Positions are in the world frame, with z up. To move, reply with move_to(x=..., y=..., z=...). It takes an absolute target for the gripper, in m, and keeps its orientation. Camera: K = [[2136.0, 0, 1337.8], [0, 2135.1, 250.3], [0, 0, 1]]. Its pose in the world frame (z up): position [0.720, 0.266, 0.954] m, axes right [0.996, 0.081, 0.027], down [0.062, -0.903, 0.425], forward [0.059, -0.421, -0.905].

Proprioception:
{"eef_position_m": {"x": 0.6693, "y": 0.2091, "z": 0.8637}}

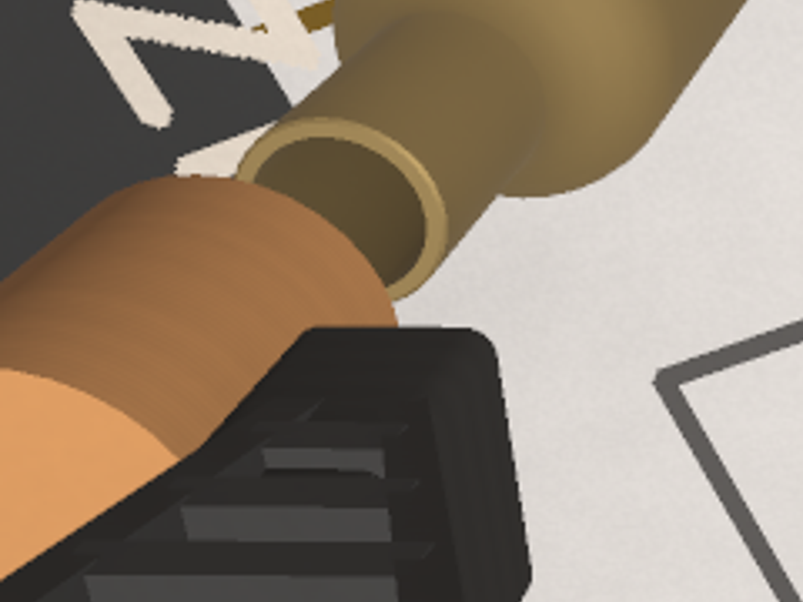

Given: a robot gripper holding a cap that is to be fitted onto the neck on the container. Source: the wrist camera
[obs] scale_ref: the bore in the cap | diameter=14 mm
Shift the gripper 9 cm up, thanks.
move_to(x=0.6693, y=0.2091, z=0.9537)
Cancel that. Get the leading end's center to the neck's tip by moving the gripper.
move_to(x=0.6693, y=0.2091, z=0.8496)
